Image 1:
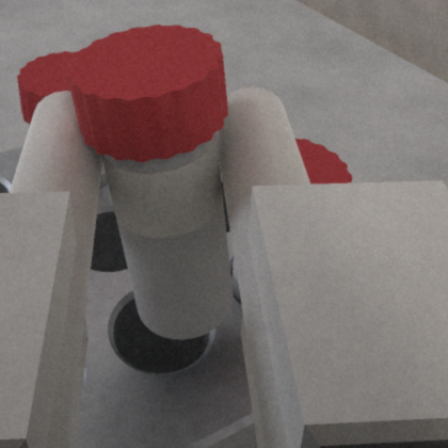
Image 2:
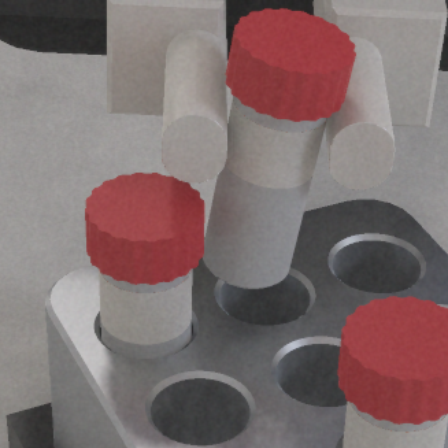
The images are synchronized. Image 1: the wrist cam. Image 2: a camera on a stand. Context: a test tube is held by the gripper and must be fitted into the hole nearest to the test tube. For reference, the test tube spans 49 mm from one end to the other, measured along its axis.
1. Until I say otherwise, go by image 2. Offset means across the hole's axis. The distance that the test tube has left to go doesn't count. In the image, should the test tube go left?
No
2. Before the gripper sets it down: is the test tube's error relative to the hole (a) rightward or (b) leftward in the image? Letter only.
b
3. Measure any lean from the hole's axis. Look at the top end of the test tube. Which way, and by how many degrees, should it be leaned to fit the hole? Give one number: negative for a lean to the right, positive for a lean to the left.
+8°
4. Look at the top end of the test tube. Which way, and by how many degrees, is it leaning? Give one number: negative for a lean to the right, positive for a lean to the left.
-8°
